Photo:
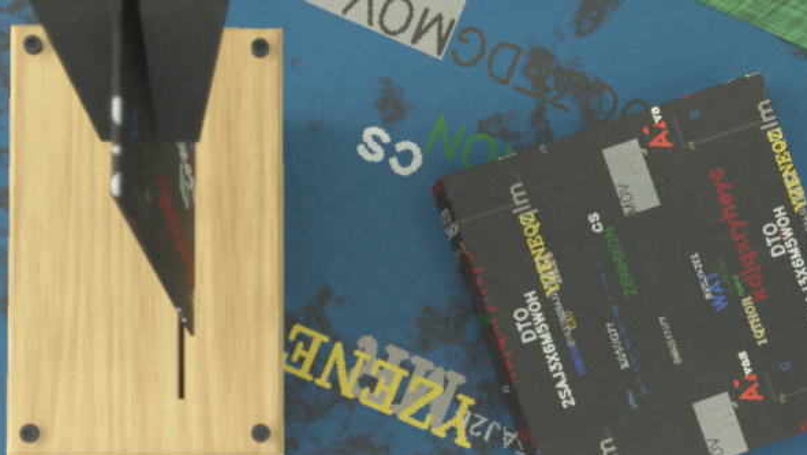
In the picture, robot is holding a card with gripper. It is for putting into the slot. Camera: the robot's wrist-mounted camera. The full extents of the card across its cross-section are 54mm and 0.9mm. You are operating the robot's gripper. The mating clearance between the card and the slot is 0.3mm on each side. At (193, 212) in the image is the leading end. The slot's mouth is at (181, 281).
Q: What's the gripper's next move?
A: Swing the card's tail end 4° right and 5° toward the bottom of the picture, pivoting on its leading end. Move the card 3.2 mm left and 12.1 mm toward the bottom of the picture. Then push it straight in.
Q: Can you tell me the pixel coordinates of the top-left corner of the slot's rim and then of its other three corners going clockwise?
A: (178, 168), (185, 168), (184, 395), (177, 395)
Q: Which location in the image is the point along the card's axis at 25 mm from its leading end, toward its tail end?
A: (179, 167)
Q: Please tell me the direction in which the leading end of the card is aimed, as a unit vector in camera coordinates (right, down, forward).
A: [0.04, 0.12, 0.99]
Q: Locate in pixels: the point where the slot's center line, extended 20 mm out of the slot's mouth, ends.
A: (177, 265)
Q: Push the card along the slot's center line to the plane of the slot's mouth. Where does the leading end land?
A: (195, 229)
